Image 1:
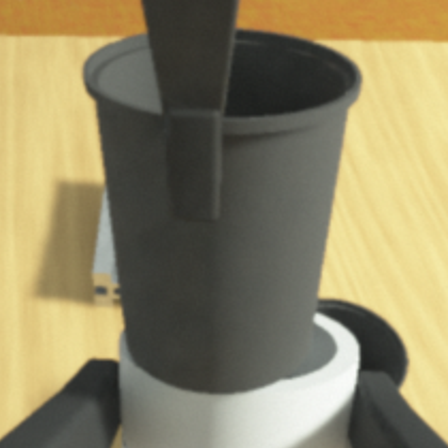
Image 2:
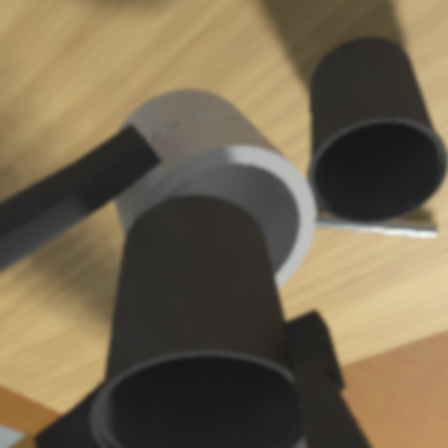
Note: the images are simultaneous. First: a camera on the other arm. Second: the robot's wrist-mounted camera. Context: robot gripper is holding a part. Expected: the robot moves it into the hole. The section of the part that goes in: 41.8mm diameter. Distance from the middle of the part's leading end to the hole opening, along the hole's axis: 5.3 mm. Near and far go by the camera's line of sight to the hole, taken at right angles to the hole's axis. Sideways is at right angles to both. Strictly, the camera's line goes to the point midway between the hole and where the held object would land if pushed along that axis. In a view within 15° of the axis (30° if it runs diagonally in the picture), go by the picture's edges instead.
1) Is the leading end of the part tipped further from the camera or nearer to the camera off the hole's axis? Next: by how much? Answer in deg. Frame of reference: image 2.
2° nearer

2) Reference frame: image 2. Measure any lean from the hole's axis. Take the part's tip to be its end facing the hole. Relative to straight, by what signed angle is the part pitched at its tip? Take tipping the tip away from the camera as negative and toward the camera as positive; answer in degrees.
+2°

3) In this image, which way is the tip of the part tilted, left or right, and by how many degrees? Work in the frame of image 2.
Right, 14 degrees
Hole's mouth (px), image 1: (238, 339)
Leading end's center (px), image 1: (218, 333)
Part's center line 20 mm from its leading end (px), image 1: (219, 255)
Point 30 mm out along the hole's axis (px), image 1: (245, 214)
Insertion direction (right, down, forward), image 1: [-0.04, 0.88, 0.47]
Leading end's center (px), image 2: (194, 255)
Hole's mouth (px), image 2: (225, 238)
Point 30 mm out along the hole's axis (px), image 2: (259, 295)
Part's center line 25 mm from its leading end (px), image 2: (197, 317)
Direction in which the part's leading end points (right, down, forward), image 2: [-0.02, -0.67, 0.74]
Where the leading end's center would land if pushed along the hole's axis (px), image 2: (190, 246)
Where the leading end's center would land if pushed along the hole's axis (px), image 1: (217, 354)

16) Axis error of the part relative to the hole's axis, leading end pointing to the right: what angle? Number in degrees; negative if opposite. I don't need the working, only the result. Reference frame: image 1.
1
